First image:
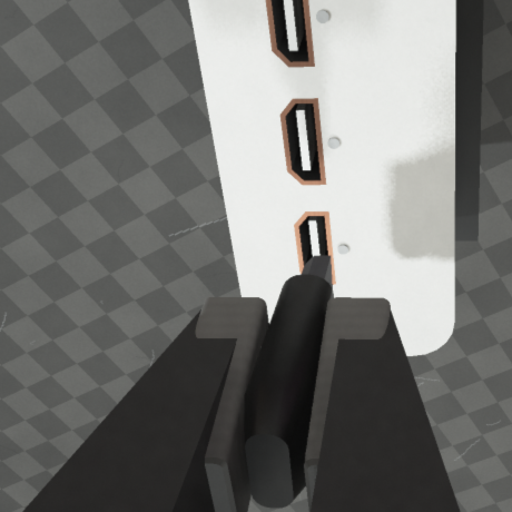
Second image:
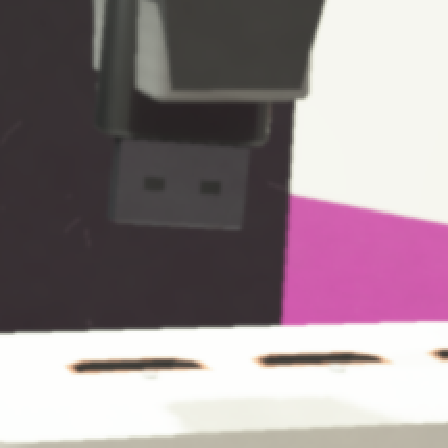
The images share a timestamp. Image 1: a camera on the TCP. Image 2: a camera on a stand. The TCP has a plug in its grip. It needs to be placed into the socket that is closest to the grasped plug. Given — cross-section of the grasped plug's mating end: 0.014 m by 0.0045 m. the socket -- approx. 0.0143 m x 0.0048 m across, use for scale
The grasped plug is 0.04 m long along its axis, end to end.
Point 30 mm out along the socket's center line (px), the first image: x=291, y=359

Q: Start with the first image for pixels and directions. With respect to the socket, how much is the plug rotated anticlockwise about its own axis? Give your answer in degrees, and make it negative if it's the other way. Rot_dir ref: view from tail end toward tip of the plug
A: -1
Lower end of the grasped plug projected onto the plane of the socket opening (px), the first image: x=329, y=237
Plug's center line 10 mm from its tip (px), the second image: x=181, y=128
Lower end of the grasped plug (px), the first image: x=319, y=291

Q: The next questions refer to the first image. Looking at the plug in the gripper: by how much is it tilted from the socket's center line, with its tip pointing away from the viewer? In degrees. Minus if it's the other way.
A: 3

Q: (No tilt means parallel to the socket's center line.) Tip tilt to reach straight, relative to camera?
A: 3° toward the camera.
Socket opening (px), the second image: x=135, y=365
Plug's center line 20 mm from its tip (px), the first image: x=298, y=367
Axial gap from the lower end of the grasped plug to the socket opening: 16.1 mm
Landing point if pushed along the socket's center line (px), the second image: x=165, y=371

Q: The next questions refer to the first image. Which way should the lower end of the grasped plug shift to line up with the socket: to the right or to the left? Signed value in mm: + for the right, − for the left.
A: -2.2

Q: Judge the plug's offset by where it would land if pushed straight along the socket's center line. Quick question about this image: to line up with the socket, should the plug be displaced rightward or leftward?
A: It should be displaced leftward.

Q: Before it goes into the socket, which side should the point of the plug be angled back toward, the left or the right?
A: It should be angled back toward the left.
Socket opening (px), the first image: x=314, y=249
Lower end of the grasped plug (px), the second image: x=172, y=223
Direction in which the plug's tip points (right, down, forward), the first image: [0.07, -0.50, 0.86]

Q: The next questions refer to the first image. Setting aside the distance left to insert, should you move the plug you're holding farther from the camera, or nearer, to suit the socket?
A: Farther

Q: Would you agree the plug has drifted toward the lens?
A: Yes

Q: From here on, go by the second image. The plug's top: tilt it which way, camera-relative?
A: Toward the camera.

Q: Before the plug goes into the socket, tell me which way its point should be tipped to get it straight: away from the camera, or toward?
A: Away
